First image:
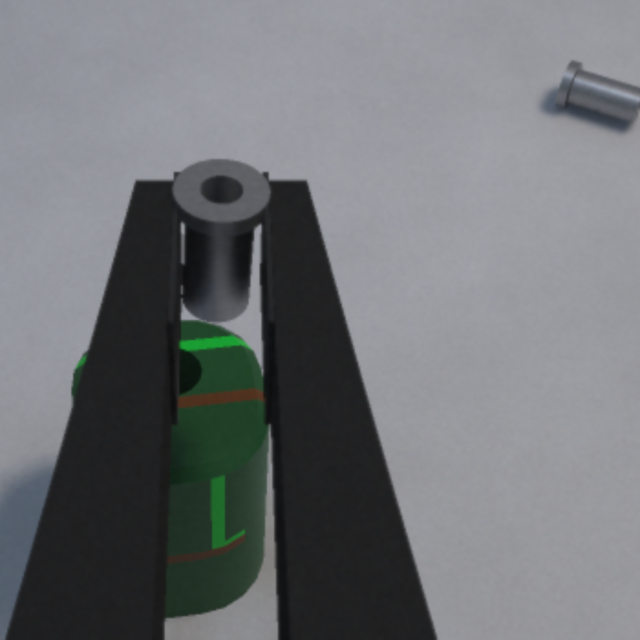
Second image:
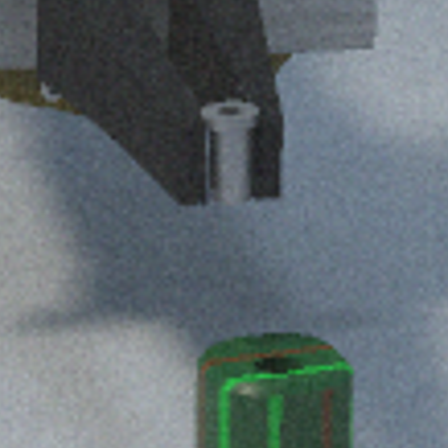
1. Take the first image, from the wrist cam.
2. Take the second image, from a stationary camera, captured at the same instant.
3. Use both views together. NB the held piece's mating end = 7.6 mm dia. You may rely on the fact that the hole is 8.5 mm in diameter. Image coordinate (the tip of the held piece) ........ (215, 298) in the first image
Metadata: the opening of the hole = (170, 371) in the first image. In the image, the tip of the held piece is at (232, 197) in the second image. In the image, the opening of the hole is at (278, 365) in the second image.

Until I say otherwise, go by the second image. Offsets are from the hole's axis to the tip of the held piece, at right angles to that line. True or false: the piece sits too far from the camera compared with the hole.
True
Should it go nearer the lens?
Yes
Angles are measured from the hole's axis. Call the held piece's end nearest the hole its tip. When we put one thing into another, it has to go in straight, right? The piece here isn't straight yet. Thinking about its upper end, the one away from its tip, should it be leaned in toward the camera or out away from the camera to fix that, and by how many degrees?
Out away from the camera, 2 degrees.
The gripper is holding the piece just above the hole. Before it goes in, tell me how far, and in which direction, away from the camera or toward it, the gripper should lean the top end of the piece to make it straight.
2 degrees, away from the camera
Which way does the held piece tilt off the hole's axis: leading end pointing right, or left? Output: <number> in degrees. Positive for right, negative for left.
2
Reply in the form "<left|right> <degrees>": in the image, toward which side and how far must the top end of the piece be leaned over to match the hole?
right 2
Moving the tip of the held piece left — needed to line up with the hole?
no
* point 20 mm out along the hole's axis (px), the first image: (166, 268)
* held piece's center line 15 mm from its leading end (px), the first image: (221, 198)
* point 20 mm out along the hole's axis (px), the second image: (279, 257)
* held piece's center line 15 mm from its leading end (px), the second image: (229, 117)
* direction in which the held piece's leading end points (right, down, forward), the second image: [0.00, 0.97, 0.26]
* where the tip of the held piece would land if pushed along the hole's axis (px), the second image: (231, 343)
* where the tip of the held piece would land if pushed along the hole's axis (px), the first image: (216, 444)
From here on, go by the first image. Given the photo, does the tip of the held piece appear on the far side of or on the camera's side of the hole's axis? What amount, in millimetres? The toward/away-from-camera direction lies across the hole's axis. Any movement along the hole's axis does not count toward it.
camera's side, 12.3 mm
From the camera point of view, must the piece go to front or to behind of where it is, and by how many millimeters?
To behind, 12.3 mm
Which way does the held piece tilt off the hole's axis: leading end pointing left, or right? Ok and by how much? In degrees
left, 2 degrees
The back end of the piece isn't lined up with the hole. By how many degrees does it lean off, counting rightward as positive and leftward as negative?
+2°
